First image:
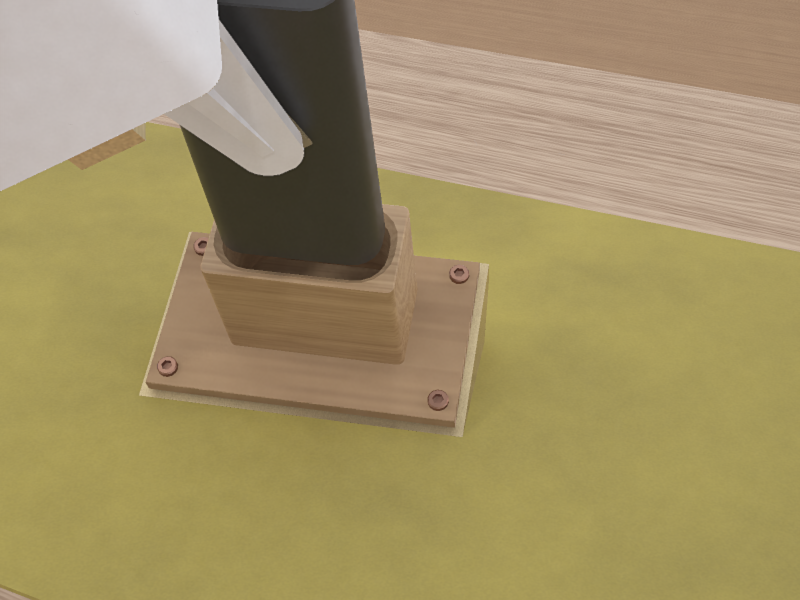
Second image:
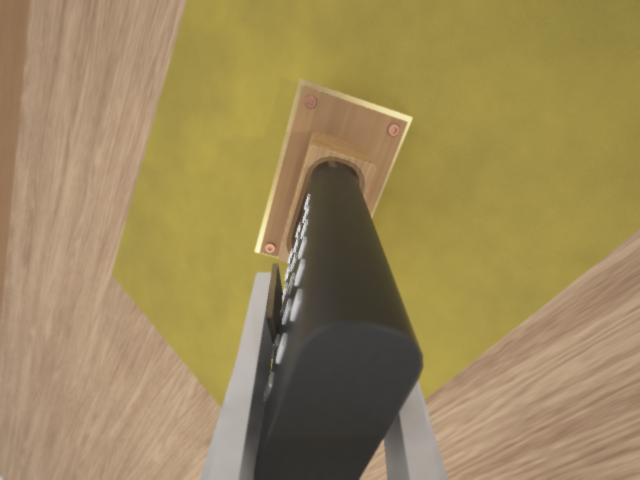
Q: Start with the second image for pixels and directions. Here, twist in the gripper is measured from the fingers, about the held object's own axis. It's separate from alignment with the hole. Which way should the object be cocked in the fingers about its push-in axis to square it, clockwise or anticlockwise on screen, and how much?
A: anticlockwise, 18°

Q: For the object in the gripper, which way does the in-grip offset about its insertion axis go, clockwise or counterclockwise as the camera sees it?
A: clockwise

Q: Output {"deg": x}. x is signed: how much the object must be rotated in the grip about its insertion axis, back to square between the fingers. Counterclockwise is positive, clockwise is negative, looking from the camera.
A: {"deg": 18}
